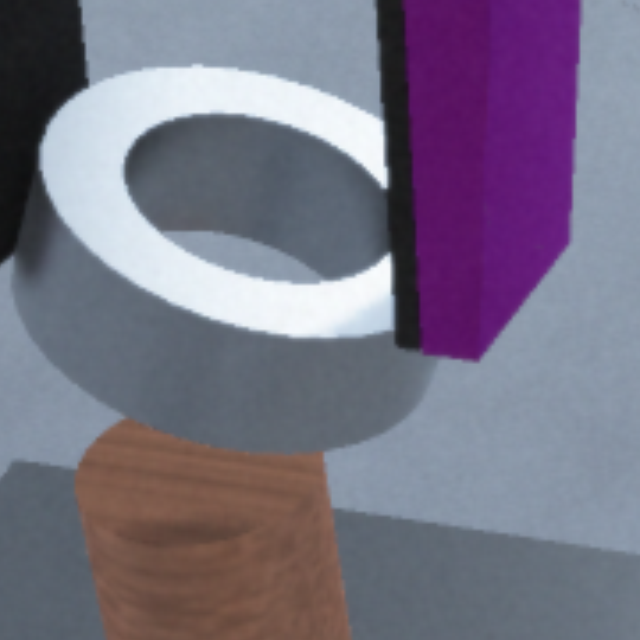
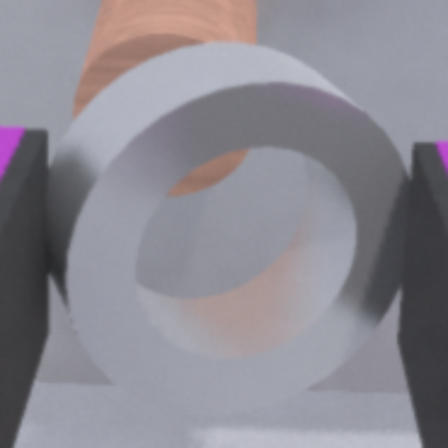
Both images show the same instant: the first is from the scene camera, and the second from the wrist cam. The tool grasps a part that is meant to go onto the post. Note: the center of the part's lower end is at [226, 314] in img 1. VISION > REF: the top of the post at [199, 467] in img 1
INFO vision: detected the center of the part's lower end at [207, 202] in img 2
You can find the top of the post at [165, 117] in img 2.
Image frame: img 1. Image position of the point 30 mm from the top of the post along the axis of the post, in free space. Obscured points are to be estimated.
[143, 159]

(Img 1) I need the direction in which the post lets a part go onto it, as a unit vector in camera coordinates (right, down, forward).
[0.02, 0.80, 0.60]

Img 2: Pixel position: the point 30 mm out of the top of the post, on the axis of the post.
[144, 270]

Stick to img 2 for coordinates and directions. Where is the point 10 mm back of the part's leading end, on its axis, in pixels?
[242, 247]

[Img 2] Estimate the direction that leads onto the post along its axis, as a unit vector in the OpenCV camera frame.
[-0.01, -0.45, 0.90]

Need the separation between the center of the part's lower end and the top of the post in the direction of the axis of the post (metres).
0.0167 m

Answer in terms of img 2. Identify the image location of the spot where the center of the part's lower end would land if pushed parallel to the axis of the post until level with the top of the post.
[212, 124]

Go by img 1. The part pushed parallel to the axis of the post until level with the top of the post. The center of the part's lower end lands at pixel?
[254, 481]

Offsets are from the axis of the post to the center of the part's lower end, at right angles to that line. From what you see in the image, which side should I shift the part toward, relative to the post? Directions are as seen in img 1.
The left

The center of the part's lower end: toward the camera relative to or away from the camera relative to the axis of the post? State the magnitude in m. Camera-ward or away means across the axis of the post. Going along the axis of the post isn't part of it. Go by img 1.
Toward, 0.0032 m

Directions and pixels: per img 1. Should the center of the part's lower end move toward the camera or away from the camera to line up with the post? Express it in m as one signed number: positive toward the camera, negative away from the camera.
-0.0032
